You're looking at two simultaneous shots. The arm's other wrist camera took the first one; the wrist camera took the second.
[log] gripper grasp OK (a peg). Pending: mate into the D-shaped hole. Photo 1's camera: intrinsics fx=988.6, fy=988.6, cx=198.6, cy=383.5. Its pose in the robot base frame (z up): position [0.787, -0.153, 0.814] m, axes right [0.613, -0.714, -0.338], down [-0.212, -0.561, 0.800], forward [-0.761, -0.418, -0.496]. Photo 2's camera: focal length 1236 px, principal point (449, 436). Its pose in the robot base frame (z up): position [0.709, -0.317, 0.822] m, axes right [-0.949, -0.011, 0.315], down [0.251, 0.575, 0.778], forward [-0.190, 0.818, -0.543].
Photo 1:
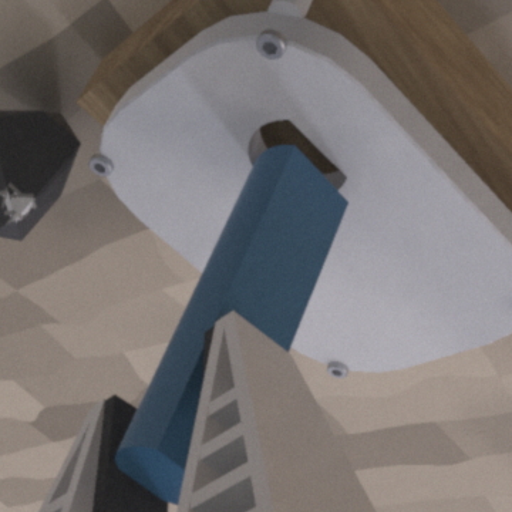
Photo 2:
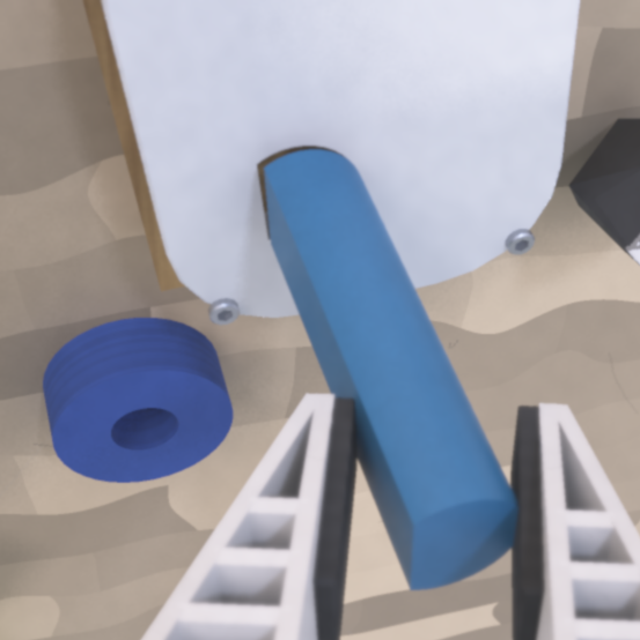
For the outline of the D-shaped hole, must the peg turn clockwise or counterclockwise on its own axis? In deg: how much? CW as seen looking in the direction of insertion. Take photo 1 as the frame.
3 deg counterclockwise
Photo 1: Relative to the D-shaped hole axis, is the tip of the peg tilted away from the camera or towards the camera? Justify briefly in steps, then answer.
If it were straight, the peg would be seen about 47° from end-on
It's seen about 50° from end-on
Its rear end leans 50 - 47 = 3° away from the camera, so its tip points towards the camera
Answer: Towards
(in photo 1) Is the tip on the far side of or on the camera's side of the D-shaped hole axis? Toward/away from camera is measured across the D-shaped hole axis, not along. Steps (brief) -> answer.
Photo 1: tip at (301, 183), D-shaped hole at (297, 161)
Photo 2: tip at (302, 199), D-shaped hole at (298, 195)
Let g be the gap along the axis, d the offset away from photo 1's camera, and s the offset to the right in photo 1
s ≈ 1.8 mm
In photo 1 it looks 2.9 mm out along the axis: 0.72 g + 0.69 d - 0.01 s = 2.9
In photo 2 it looks 0.3 mm across the axis (right is positive): 0.94 d - 0.34 s = 0.3
Solving: g = 3.1 mm, d = 1.0 mm
Answer: Far side
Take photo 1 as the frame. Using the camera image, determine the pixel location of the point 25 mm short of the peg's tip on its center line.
(244, 312)
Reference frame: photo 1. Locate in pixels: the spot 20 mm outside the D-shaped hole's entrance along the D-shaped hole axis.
(256, 258)
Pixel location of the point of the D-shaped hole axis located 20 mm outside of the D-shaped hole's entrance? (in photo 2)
(340, 310)
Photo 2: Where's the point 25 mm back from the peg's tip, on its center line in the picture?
(367, 348)
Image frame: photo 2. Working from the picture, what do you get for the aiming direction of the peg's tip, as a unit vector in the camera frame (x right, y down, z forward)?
[-0.35, -0.77, 0.54]
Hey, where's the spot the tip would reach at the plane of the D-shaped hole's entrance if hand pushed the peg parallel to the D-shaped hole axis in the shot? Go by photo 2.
(296, 183)
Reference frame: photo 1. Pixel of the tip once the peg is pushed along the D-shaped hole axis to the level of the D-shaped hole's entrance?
(306, 169)
